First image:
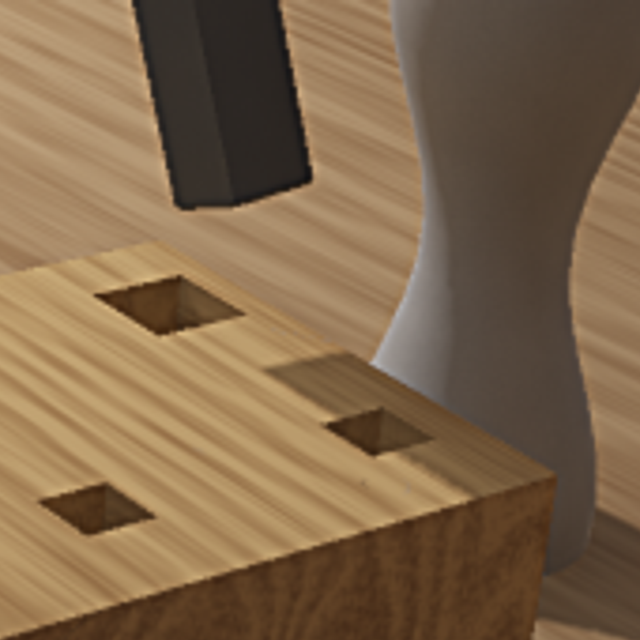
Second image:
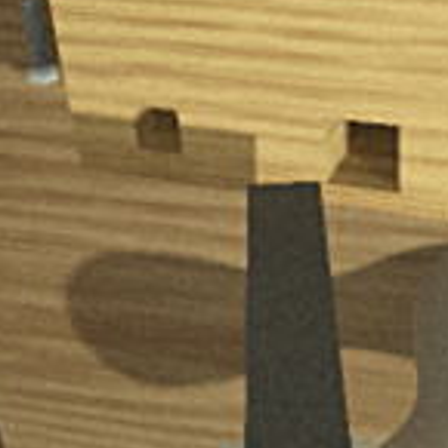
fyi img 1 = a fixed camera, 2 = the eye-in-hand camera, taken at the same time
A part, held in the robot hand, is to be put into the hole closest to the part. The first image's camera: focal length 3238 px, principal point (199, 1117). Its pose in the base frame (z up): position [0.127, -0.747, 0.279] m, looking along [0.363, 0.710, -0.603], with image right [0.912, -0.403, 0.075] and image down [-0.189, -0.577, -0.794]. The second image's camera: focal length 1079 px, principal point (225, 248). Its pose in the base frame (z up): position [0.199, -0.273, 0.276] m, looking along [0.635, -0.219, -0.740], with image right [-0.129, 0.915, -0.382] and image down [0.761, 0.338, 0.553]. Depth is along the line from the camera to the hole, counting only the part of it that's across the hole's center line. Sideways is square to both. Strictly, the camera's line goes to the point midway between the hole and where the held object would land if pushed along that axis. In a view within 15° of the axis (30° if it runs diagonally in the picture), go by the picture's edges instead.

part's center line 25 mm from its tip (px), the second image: (288, 272)
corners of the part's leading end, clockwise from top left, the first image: (182, 210), (253, 188), (308, 185), (236, 207)
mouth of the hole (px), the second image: (362, 155)
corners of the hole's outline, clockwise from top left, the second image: (323, 116), (400, 125), (400, 193), (326, 183)
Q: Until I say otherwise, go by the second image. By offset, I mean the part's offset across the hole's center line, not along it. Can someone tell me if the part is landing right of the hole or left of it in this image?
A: It's landing left of it.
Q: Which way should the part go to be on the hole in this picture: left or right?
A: right
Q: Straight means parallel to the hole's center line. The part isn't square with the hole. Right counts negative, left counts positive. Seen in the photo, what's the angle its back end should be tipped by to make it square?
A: 17°
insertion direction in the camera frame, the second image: [0.38, -0.55, 0.74]
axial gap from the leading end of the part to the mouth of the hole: 20.9 mm
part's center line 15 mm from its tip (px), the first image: (224, 97)
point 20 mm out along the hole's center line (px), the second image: (335, 200)
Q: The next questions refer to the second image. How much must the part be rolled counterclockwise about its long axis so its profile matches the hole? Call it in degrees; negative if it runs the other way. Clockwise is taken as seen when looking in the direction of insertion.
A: 0
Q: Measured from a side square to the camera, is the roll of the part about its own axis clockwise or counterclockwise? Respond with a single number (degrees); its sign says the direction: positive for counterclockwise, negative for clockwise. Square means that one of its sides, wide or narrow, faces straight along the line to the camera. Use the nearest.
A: 0
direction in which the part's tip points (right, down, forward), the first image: [0.21, 0.90, 0.37]
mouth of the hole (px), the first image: (169, 305)
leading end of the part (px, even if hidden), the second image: (285, 212)
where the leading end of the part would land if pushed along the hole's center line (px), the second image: (315, 165)
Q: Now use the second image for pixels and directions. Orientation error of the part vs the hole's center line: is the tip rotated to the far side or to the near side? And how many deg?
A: 14 degrees to the far side
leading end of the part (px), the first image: (244, 197)
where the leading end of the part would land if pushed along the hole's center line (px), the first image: (233, 326)
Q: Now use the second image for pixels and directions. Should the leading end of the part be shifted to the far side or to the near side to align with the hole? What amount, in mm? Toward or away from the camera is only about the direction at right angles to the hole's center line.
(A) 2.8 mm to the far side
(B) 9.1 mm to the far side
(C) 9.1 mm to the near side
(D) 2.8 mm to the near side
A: C
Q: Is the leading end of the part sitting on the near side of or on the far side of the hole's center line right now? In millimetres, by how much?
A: 9.1 mm to the far side
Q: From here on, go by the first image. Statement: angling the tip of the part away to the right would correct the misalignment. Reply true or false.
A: false
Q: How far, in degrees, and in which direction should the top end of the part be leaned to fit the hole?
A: 17° to the right
